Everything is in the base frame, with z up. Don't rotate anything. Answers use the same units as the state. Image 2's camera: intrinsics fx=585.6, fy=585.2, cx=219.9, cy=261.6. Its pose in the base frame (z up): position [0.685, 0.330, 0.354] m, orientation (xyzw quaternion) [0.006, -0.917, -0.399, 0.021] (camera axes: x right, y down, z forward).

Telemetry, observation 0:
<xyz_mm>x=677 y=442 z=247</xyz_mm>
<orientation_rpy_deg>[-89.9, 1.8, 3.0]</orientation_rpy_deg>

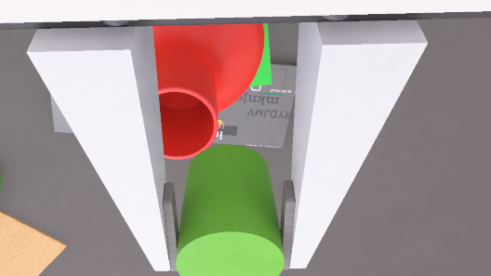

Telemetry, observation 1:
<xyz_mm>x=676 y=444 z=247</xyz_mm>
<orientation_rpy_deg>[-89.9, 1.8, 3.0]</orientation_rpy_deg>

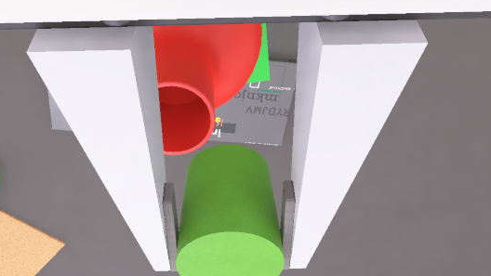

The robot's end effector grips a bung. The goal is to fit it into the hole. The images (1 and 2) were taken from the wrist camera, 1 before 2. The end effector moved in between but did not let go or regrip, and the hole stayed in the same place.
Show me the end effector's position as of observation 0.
x=677 y=442 z=247
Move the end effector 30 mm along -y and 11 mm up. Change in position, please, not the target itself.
x=0 y=-30 z=11
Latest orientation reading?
[-89.9, 1.8, 3.0]
